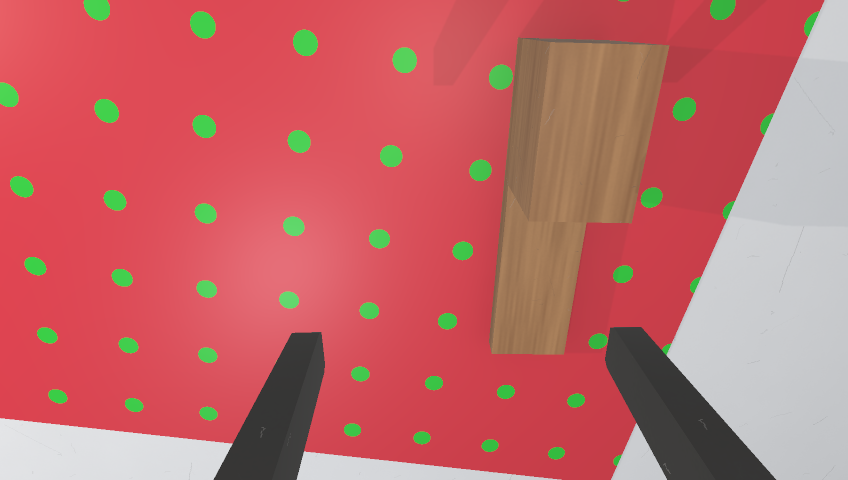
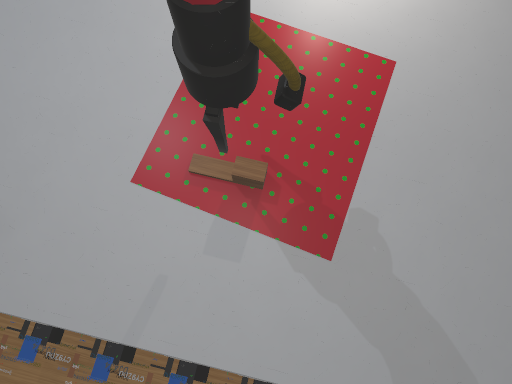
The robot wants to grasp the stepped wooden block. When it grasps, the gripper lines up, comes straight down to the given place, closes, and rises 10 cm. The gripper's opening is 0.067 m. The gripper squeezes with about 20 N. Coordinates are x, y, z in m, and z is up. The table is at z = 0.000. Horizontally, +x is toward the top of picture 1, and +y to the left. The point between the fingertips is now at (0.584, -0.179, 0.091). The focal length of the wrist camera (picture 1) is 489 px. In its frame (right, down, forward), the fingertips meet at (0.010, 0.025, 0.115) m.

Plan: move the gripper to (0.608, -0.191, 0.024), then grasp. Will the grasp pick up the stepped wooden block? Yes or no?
No

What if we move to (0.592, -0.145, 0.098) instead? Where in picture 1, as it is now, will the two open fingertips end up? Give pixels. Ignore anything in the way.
(158, 340) and (469, 335)

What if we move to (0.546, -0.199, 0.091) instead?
(409, 466) and (658, 462)

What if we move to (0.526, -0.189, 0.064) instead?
(383, 443) and (583, 439)

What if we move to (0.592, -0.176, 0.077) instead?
(318, 289) and (580, 285)

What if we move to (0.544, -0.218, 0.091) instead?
(481, 469) and (728, 465)

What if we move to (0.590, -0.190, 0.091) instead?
(369, 326) and (659, 322)
